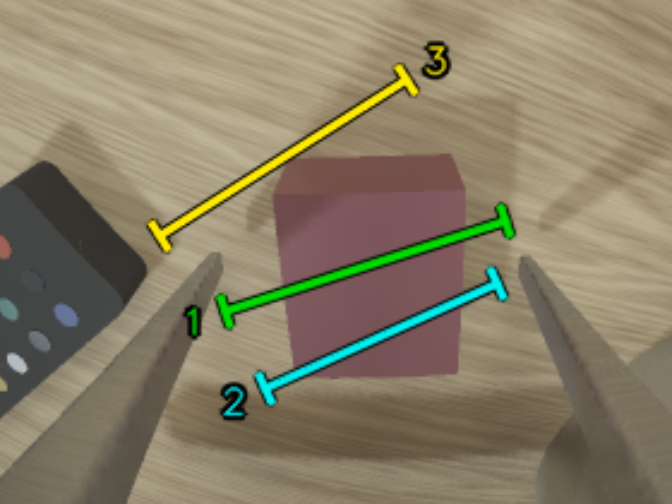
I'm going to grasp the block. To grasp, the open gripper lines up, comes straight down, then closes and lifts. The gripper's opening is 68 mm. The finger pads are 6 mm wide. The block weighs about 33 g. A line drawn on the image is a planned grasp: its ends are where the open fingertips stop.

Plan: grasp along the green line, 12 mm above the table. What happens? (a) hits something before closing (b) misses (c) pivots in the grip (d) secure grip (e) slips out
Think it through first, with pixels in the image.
Open fingertips: [225, 311] and [505, 221]
Way in: clear.
The fingers overlap it by 10 mm from their tips.
Width at the pads: 40 mm
Once gripped, the pads press on it about 15° from head-on.
Weight: about 33 g
Center of mass: [372, 269], 1 mm horizontally from the middle of where it's gripped
The pads can hold that.
Answer: d
